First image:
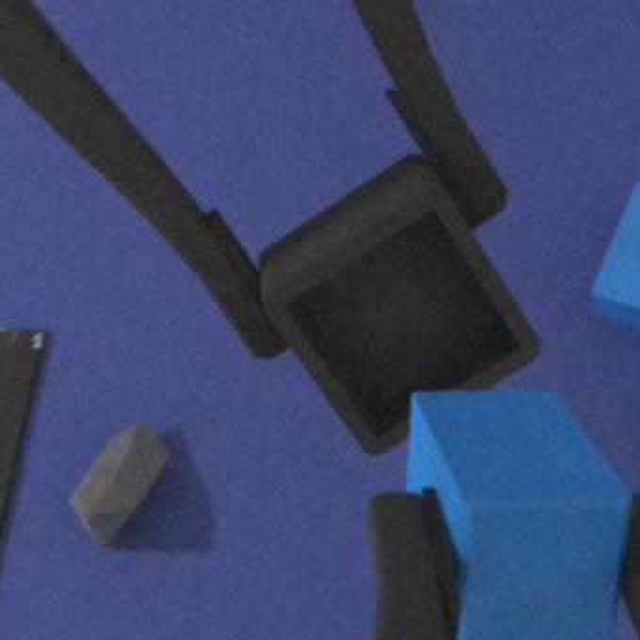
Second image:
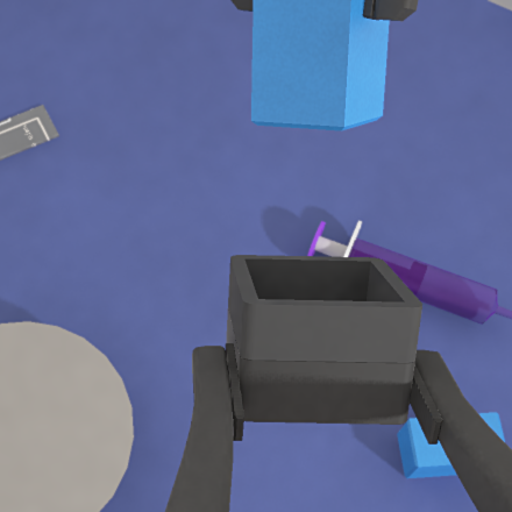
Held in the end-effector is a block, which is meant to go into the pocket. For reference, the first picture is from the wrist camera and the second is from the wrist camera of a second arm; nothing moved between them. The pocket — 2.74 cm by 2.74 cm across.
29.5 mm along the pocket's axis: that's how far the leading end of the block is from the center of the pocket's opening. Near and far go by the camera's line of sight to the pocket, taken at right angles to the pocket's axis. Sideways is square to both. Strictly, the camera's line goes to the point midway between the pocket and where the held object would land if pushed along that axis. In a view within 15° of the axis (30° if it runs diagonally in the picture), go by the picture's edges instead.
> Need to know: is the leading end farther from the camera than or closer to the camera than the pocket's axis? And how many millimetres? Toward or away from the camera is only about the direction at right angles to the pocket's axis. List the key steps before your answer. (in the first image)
The first image: leading end at [476, 453], pocket at [404, 327]
The second image: leading end at [317, 122], pocket at [318, 278]
Let g be the gap along the axis, d the offset away from the first image's camera, and s the offset to the right in the first image
s ≈ 2.8 mm
In the first image it looks 20.3 mm out along the axis: 0.36 g + 0.93 d - 0.02 s = 20.3
In the second image it looks 31.3 mm out along the axis: 0.96 g + 0.29 d - 0.01 s = 31.3
Solving: g = 29.5 mm, d = 10.5 mm
So: farther, 10.5 mm
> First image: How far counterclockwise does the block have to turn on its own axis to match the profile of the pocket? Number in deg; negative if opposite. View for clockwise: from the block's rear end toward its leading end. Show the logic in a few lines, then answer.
Across its leading end, its midline runs from [413, 455] to [538, 452]
Matched to the pocket, that would run from [422, 487] to [530, 419]
So it's rolled about 35° clockwise
So: 35
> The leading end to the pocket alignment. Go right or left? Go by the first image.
left
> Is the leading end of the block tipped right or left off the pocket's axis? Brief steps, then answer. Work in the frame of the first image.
Leading end at [476, 453]
30 mm back along its center line: [528, 551]
If it were straight, that would be at [520, 557]
The difference has a component of 9.7 px right
At about 8.32 px/mm, that's 9.7 / 8.32 = 1.2 mm
Its rear end leans asin(1.2 / 30) = 2° that way, so its leading end points left
So: left
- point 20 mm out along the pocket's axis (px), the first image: [422, 373]
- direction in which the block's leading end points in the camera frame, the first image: [-0.08, -0.39, 0.92]
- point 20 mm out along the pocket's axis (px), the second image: [327, 180]
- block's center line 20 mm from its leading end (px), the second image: [322, 18]
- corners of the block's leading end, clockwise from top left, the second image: [257, 125], [296, 115], [376, 120], [341, 131]
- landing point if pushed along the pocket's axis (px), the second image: [306, 263]
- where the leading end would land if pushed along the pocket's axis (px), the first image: [443, 377]
